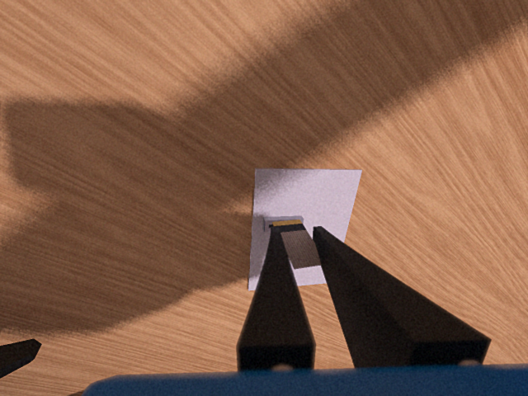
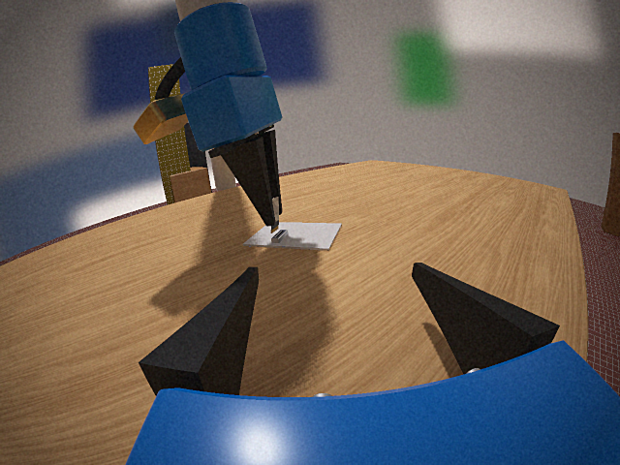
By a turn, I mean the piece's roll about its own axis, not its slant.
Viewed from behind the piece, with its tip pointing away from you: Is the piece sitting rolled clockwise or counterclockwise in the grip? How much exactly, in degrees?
5.9° clockwise

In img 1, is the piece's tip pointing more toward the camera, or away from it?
Away
